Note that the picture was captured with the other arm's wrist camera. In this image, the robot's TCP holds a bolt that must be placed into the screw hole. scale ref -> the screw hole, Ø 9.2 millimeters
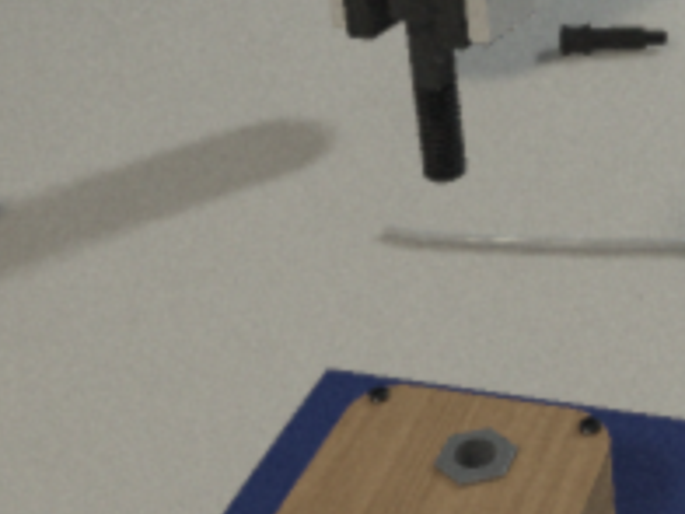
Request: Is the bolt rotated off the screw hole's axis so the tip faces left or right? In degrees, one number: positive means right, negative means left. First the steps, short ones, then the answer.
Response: Tip at (445, 173)
30 mm back along its center line: (427, 13)
If it were straight, that would be at (427, 13)
The difference has a component of 0.0 px right
At about 6.06 px/mm, that's 0.0 / 6.06 = 0.0 mm
Its top leans asin(0.0 / 30) = 0° that way
Final answer: 0

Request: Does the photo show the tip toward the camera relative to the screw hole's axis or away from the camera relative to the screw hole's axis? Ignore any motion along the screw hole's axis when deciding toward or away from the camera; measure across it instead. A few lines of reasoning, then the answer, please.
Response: Tip at (445, 173), screw hole at (475, 453)
Gap along the axis ≈ 62.3 mm
Pushed straight in, it lands at (482, 443)
Its miss has a component of 8.4 px away from the camera
Scale that way ≈ 3.14 px/mm
Offset = 8.4 / 3.14 = 2.7 mm
Final answer: Away

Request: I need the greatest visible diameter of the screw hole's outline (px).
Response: 45

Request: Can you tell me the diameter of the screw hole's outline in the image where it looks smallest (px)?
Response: 29

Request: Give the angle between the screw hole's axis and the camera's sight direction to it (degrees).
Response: 50

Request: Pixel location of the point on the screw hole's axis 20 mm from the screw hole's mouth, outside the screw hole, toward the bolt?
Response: (463, 375)
